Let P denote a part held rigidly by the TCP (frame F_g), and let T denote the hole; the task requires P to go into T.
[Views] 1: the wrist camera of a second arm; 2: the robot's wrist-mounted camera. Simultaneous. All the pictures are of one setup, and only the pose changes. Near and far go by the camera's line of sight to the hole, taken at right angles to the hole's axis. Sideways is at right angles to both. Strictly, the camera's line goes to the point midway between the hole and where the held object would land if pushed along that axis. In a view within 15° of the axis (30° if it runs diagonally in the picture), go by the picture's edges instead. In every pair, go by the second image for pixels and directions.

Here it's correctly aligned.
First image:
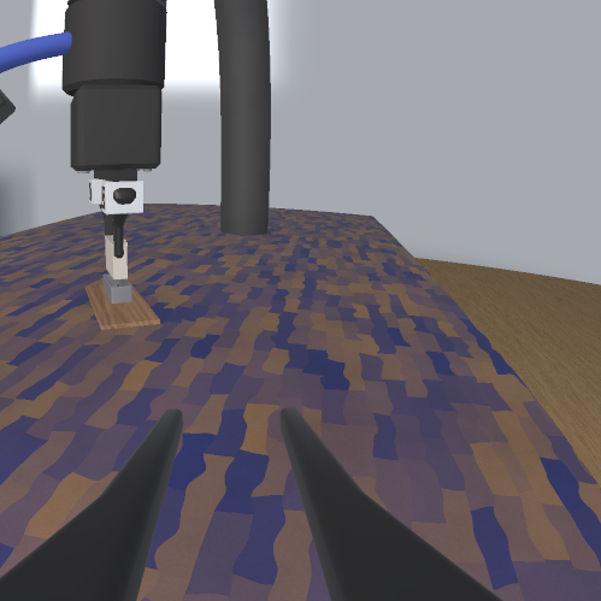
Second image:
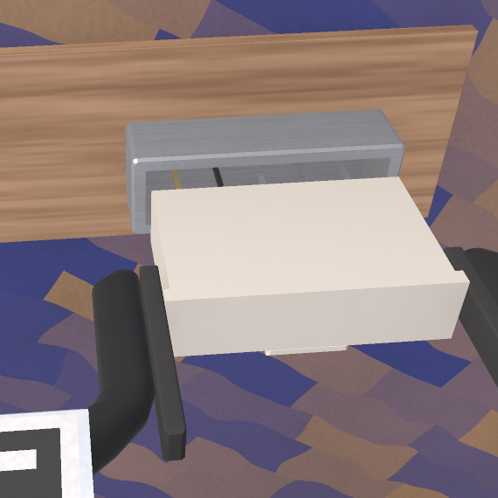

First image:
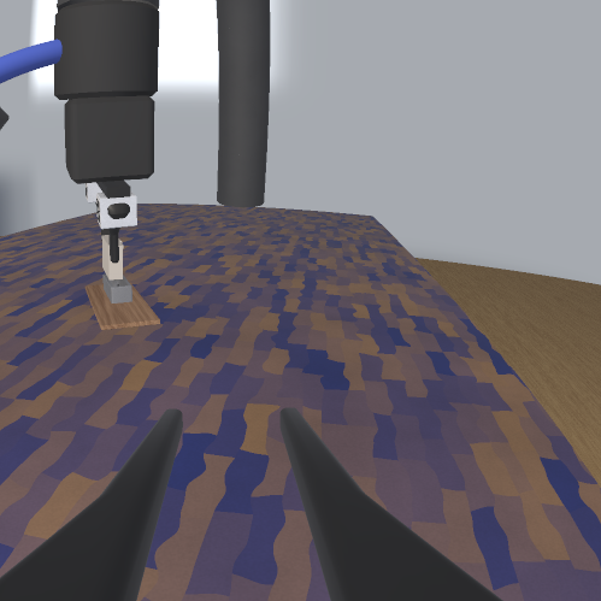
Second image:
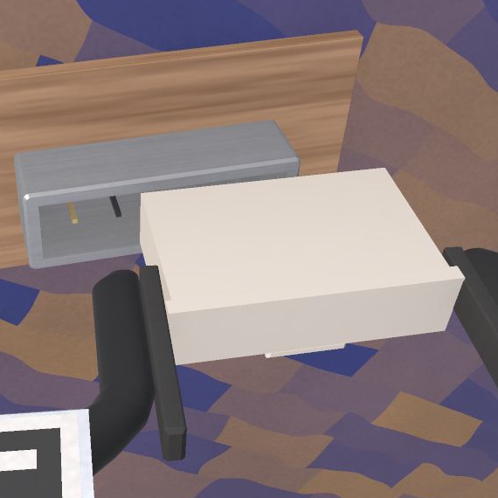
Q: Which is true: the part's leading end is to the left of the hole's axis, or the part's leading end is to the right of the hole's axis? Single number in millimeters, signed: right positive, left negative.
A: +12.2
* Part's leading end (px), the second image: (260, 203)
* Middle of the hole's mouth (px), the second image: (164, 215)

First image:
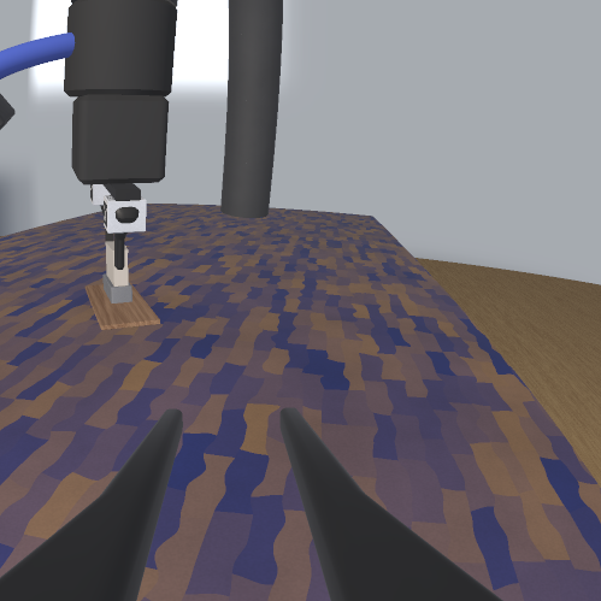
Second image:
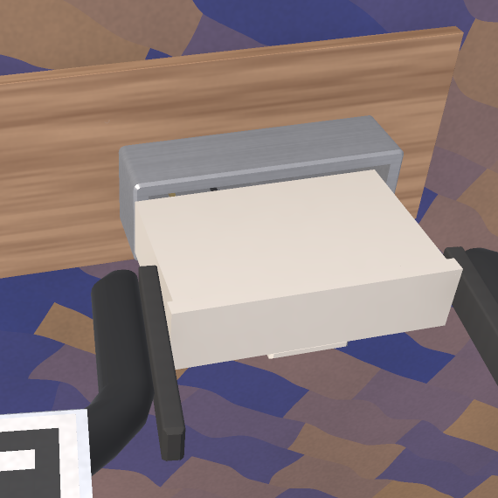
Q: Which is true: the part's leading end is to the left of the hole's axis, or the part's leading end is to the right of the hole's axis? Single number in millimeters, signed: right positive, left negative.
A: -1.9
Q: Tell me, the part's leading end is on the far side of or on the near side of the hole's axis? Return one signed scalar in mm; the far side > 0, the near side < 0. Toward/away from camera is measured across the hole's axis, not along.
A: -1.1
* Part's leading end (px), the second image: (253, 209)
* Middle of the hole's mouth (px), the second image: (268, 207)

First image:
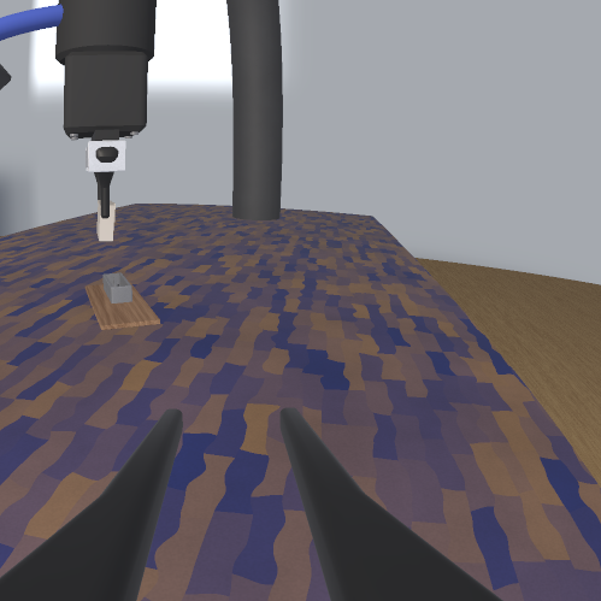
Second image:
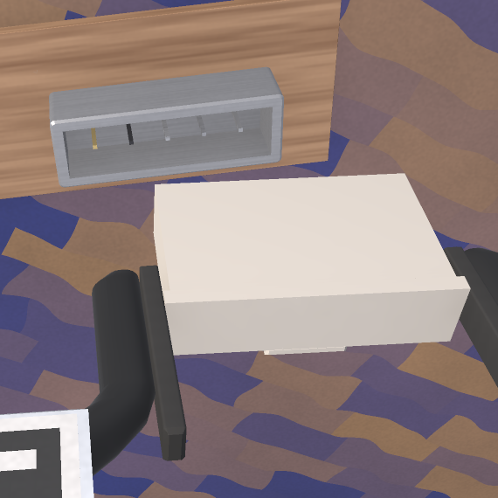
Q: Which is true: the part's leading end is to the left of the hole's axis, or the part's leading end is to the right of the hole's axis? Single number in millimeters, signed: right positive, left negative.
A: +12.4
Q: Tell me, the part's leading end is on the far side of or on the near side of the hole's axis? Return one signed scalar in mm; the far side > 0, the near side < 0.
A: -2.4
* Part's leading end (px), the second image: (276, 202)
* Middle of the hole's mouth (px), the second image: (168, 143)
